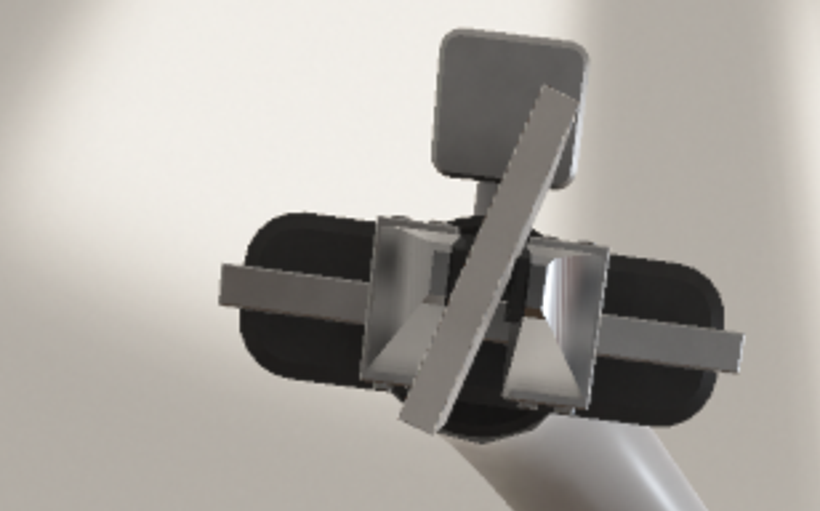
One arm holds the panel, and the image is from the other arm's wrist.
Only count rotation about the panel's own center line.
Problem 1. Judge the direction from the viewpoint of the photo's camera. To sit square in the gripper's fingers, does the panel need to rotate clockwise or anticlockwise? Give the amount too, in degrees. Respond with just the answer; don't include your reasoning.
anticlockwise, 17.3°
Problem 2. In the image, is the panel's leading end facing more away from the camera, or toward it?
toward
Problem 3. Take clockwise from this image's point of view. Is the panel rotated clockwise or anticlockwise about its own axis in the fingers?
clockwise
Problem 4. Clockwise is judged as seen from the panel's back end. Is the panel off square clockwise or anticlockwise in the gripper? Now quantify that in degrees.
anticlockwise, 17.3°
